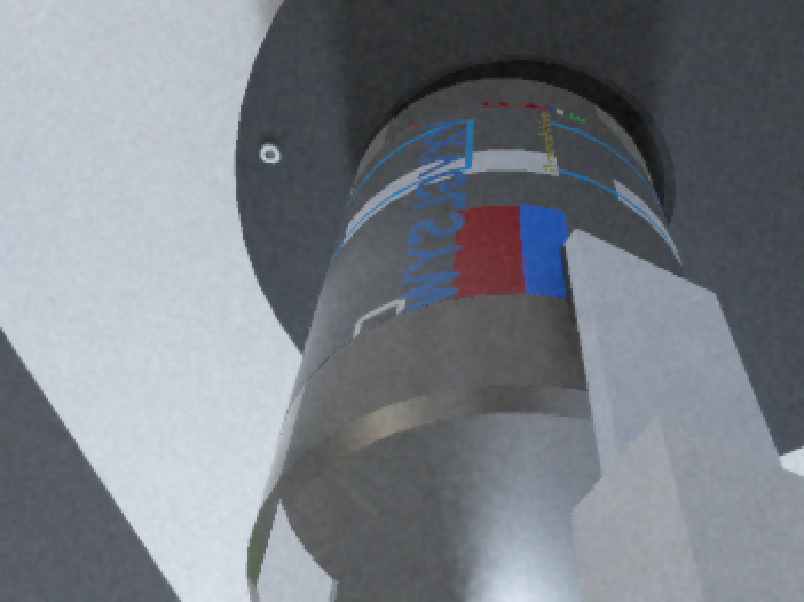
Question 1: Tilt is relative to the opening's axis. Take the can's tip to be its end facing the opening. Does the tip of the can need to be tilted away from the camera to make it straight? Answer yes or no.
no
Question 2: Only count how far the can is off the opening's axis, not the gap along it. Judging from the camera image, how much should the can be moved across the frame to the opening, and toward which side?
3.1 mm toward the right
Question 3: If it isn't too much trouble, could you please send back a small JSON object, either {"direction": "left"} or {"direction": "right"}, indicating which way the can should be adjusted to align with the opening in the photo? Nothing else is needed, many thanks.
{"direction": "right"}
